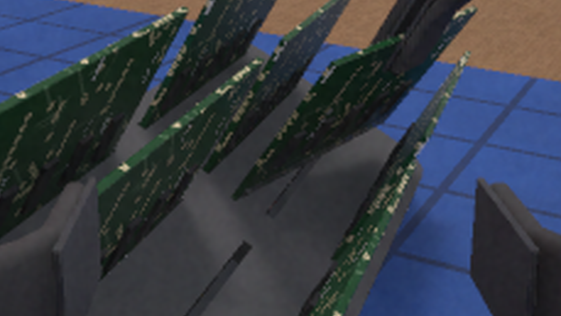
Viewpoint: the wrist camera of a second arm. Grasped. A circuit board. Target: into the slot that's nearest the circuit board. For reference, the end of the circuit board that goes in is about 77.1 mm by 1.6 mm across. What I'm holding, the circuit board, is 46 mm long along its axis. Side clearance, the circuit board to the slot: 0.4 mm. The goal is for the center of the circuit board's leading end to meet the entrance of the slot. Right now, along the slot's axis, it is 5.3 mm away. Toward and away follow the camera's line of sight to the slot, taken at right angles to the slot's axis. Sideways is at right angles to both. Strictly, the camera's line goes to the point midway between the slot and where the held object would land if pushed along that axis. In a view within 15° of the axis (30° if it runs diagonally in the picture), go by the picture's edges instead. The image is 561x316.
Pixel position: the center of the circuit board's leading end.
(316, 155)

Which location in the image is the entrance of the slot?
(312, 160)

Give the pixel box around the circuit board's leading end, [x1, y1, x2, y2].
[234, 120, 381, 200]

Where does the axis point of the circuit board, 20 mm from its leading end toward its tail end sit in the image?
(356, 104)

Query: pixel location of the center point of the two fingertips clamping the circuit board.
(392, 61)

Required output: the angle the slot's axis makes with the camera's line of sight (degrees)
64

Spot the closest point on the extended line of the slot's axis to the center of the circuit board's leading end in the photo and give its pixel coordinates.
(321, 146)

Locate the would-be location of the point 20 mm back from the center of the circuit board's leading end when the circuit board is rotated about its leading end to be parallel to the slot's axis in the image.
(355, 97)

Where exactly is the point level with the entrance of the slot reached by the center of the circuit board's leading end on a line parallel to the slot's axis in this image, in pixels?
(306, 170)

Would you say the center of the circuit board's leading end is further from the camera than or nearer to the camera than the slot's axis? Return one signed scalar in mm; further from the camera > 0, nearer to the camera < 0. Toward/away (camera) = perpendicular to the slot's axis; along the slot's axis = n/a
-7

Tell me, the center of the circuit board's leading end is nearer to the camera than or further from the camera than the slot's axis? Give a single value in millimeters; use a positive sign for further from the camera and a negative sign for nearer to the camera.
-7

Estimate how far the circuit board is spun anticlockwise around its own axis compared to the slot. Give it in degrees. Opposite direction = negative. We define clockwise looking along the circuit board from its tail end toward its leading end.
-14

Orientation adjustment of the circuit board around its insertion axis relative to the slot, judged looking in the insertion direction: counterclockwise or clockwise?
counterclockwise

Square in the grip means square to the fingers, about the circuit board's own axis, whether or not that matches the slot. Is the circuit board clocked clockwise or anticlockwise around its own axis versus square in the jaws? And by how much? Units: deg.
0°

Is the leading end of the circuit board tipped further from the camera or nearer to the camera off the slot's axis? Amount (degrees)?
8° further

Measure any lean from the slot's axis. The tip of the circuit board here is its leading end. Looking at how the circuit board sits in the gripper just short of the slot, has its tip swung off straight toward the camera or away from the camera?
Its tip has swung 8° away from the camera.
